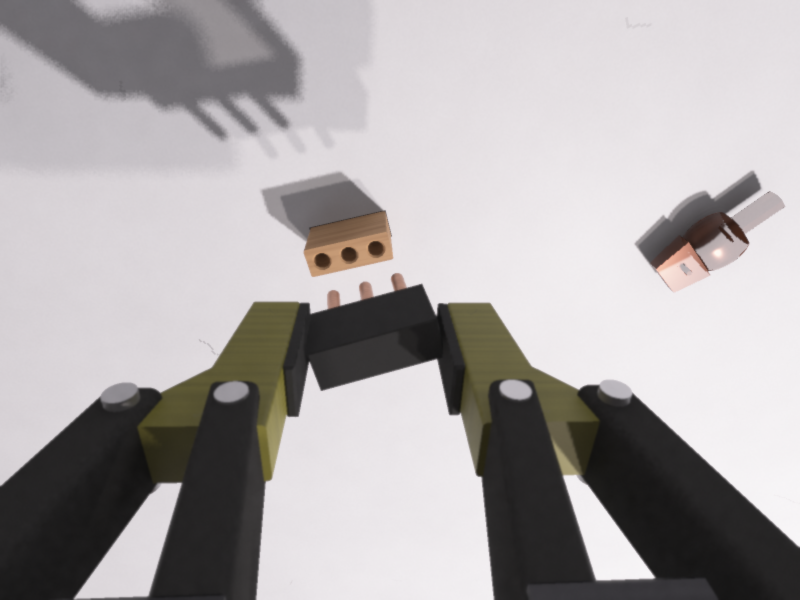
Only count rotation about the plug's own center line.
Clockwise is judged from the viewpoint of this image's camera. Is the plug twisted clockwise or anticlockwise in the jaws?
Anticlockwise
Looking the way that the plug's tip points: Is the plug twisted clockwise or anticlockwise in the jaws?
Anticlockwise
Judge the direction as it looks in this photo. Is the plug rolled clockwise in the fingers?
No
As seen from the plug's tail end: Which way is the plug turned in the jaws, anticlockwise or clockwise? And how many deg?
15° anticlockwise
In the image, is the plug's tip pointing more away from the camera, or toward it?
Away
